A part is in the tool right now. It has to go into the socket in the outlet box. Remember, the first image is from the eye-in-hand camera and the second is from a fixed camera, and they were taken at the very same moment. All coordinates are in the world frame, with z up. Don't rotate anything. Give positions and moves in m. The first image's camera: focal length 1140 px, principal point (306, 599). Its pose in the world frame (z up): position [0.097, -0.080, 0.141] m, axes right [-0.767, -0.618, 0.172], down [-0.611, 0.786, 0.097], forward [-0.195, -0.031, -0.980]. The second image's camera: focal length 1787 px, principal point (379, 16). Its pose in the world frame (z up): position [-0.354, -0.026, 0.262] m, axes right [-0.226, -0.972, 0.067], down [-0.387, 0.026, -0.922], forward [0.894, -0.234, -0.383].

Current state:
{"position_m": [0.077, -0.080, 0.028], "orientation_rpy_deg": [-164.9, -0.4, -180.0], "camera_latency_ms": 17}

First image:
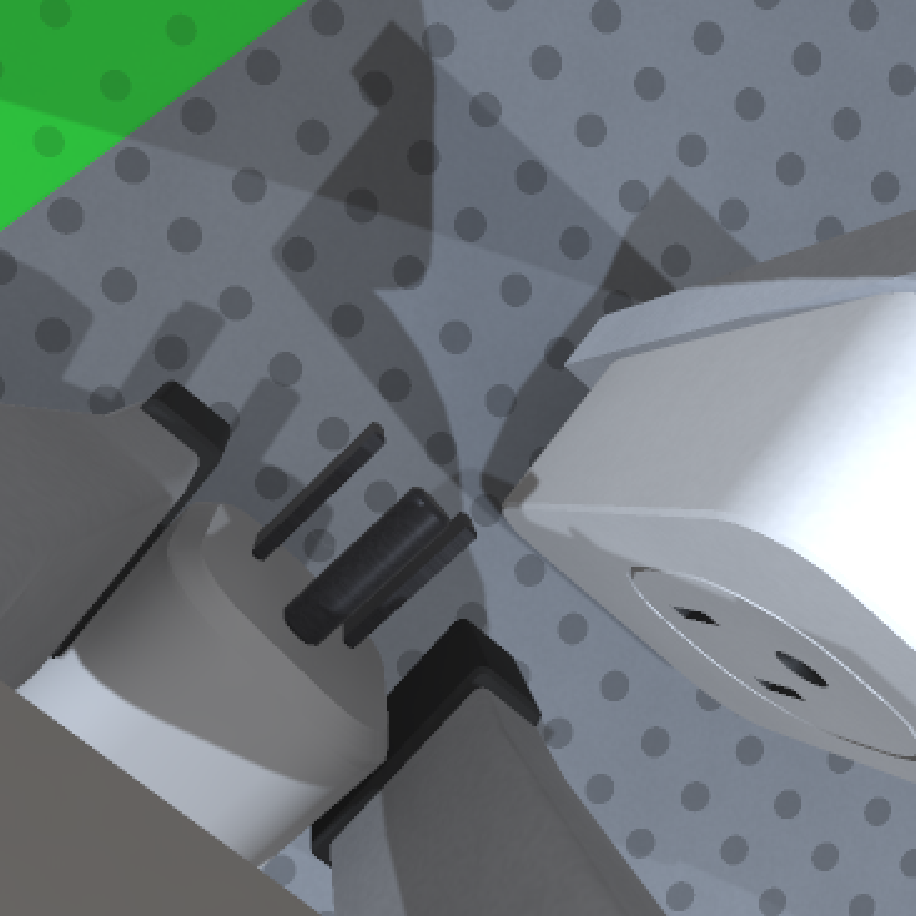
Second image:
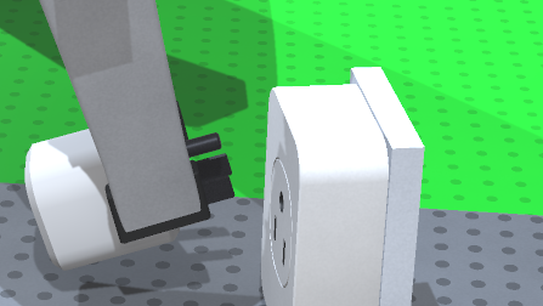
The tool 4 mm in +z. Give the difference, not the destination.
[0.000, 0.000, 0.004]

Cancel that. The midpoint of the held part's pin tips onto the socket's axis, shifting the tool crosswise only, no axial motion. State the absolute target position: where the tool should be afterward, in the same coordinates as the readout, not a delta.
[0.040, -0.080, 0.029]
